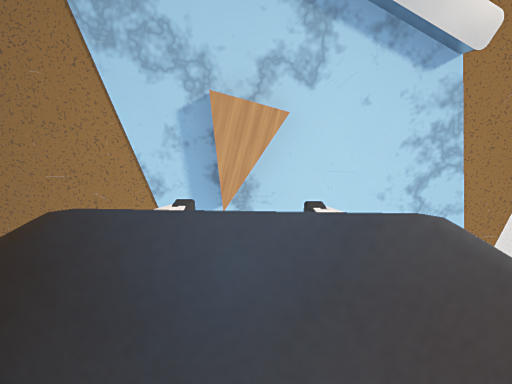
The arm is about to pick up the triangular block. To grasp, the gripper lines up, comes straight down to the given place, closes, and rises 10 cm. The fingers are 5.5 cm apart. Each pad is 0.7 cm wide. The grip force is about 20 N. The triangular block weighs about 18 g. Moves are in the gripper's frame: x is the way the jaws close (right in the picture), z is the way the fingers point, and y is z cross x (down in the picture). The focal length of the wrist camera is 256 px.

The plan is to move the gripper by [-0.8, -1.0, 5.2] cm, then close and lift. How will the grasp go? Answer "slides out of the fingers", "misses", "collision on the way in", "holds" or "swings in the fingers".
holds

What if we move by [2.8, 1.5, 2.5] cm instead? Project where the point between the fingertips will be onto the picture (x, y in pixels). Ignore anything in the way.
[294, 215]
